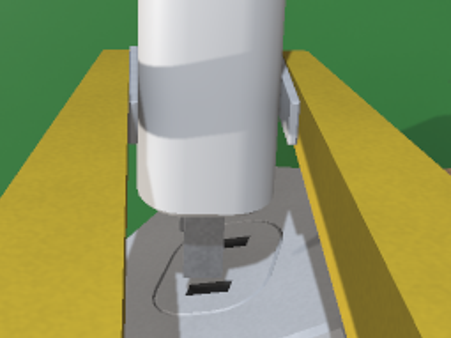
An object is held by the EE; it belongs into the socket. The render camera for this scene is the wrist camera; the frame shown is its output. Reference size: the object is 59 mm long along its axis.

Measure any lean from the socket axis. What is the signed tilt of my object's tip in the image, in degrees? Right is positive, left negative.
-19°
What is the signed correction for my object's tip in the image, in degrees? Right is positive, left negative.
19°
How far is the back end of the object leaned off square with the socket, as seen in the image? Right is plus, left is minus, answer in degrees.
19°
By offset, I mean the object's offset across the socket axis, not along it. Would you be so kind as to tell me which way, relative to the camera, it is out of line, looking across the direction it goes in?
Toward the camera
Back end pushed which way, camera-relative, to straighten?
Away from the camera.
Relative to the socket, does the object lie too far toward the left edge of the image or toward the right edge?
It lies too far toward the left edge.
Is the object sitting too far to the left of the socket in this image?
Yes
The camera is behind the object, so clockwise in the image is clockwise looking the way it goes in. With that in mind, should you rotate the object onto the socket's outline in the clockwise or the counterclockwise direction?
Rotate it in the clockwise direction.
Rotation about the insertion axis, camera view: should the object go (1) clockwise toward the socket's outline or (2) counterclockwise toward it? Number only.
1
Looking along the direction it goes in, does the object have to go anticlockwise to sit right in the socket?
No
